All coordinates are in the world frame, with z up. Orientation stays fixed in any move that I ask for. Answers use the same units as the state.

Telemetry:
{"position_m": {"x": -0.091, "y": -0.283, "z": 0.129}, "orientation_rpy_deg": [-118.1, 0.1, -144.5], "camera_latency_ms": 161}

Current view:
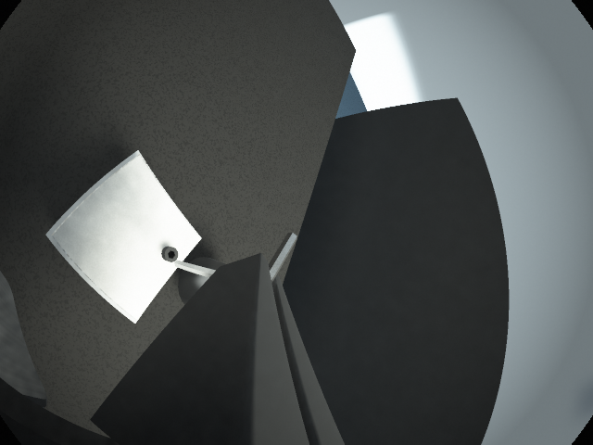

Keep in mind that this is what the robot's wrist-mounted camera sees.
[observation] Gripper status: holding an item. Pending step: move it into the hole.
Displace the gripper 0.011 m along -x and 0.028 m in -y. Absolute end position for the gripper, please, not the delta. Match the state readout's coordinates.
{"x": -0.102, "y": -0.311, "z": 0.129}
